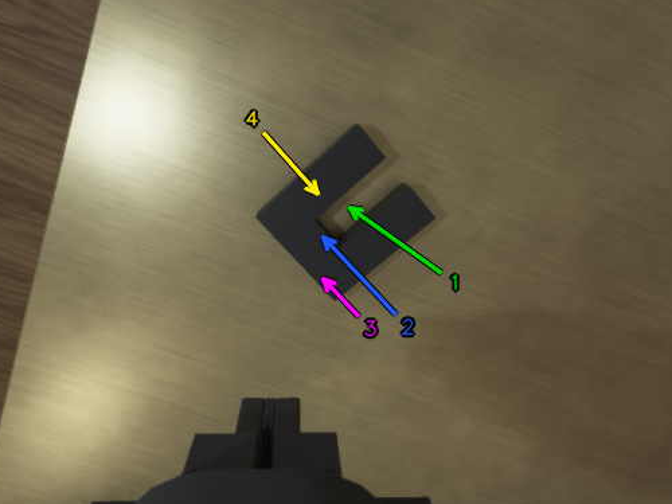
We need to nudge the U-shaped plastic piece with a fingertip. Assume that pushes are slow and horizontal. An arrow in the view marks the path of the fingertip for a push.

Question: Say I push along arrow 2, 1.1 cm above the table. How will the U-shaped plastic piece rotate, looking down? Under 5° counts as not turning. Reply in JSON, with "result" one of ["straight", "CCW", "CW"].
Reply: {"result": "CW"}
